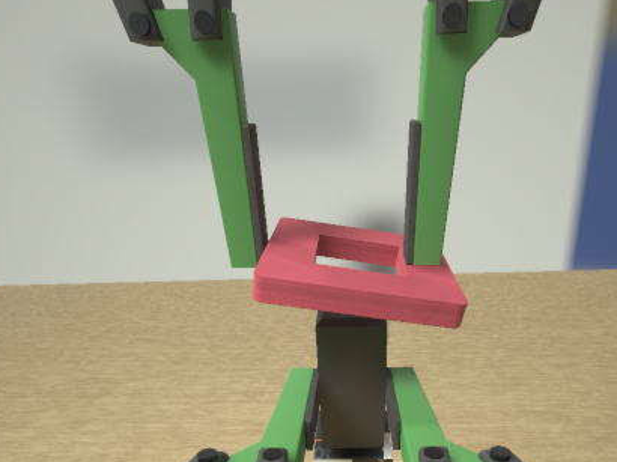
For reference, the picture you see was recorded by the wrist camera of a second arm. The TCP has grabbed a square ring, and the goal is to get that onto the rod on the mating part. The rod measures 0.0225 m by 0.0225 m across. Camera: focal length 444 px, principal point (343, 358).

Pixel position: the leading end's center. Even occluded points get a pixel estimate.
(356, 276)

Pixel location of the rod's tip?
(351, 305)

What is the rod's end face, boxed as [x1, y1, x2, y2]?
[321, 294, 381, 318]

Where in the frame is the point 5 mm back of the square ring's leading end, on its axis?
(359, 261)

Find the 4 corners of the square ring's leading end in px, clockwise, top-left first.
(279, 236), (429, 258), (462, 330), (250, 301)

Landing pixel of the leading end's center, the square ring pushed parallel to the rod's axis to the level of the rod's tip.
(356, 306)

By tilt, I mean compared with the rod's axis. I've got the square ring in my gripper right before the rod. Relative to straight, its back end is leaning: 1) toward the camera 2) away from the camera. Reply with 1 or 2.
1

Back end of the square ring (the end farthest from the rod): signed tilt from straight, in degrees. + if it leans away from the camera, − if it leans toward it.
-2°

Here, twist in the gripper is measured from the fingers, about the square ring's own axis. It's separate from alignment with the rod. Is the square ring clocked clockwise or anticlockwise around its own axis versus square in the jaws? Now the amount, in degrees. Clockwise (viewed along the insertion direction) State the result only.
0°

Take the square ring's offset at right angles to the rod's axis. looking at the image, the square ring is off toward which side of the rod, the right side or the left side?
the right side

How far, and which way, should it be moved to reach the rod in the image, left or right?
1.9 mm left

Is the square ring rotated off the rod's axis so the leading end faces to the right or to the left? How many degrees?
left, 9°

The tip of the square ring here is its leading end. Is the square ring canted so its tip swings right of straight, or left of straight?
Left

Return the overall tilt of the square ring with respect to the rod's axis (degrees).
10°
